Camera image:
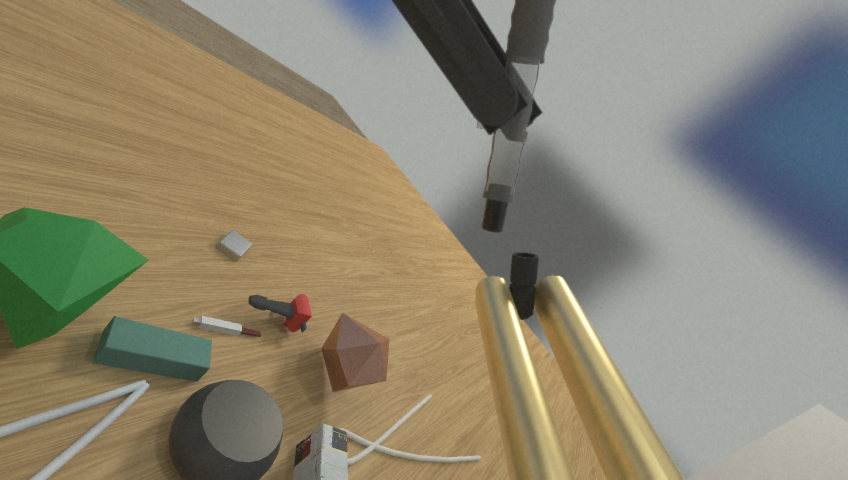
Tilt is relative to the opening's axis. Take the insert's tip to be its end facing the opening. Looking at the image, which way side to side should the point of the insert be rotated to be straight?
Right
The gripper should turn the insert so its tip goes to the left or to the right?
So the tip goes to the right.
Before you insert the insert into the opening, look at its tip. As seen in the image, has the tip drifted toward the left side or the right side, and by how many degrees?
The left side, 6 degrees
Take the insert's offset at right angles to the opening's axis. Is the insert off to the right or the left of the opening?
It's off to the left.
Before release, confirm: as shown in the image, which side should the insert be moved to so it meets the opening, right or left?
Right
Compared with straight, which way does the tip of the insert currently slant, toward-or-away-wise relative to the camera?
Away from the camera
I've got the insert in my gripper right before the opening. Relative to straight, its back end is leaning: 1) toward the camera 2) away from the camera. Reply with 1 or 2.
1
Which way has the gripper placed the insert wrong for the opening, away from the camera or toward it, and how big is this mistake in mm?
Toward the camera, 40.0 mm.
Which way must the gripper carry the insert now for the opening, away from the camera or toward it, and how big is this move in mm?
Away from the camera, 40.0 mm.
